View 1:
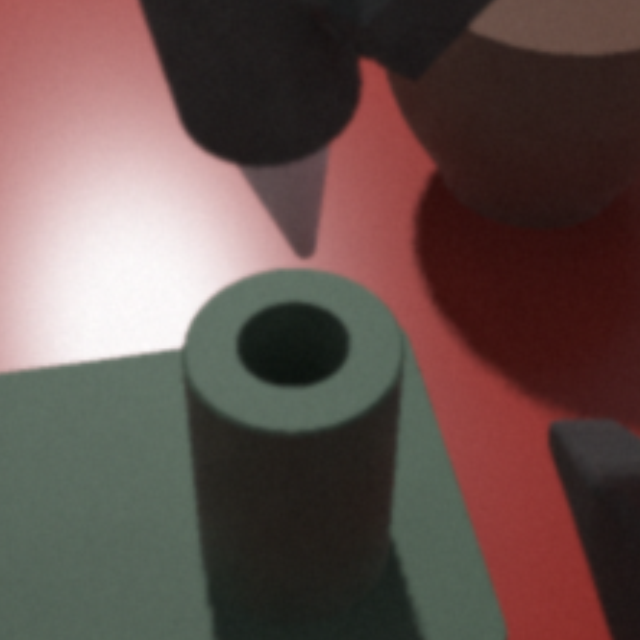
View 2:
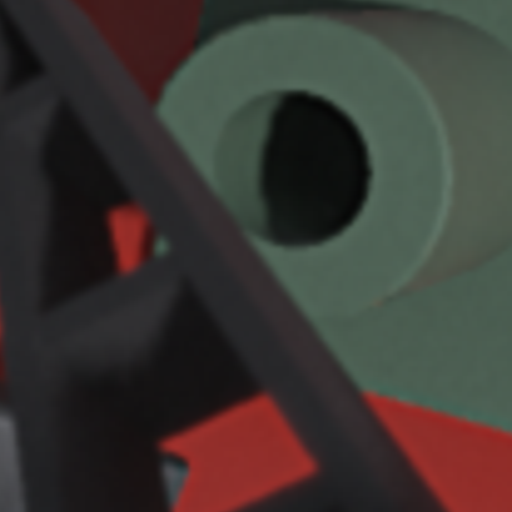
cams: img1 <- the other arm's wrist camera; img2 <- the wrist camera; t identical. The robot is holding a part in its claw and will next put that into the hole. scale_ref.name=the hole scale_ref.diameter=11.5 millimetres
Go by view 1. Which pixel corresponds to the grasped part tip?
(305, 249)
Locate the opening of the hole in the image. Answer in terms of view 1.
(293, 343)
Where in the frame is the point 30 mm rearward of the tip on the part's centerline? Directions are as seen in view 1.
(256, 37)
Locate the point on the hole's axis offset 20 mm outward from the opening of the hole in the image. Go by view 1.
(292, 191)
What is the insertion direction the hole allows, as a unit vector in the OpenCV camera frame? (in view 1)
[-0.02, 0.78, 0.63]
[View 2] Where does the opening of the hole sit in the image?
(291, 168)
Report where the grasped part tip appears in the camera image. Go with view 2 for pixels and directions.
(192, 184)
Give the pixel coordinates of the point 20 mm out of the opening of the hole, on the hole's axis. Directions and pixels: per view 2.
(202, 187)
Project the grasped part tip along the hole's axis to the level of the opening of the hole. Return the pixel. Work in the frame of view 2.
(258, 171)
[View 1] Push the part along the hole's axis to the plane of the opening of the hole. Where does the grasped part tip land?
(305, 359)
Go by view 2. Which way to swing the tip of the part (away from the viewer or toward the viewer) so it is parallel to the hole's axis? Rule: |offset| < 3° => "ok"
Away
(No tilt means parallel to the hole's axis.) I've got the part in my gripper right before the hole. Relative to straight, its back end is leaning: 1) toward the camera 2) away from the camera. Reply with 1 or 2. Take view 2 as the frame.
2
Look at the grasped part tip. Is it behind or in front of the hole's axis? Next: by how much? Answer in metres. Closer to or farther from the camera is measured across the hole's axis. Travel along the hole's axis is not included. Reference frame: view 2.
Behind, 0.0024 m
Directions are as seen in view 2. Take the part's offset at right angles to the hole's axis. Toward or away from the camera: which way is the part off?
Away from the camera
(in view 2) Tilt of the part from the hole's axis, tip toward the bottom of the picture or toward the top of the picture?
Down
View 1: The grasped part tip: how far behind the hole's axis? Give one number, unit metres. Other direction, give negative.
-0.0021
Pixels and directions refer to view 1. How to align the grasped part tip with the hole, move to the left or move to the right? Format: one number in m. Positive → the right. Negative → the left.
-0.0011
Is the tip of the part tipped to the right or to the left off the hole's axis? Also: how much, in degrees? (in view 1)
Right, 7°
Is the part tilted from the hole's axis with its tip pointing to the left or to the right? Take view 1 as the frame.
Right
